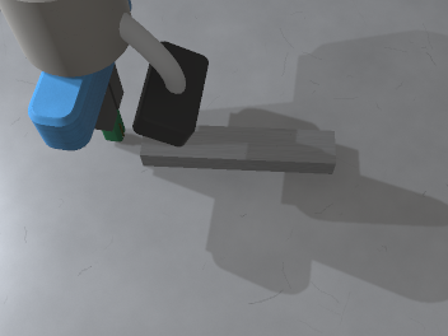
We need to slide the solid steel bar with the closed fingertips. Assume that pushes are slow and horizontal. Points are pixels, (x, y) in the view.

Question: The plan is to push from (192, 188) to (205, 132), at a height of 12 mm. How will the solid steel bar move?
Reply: It slides, and turns clockwise by about 25° (seen from above).
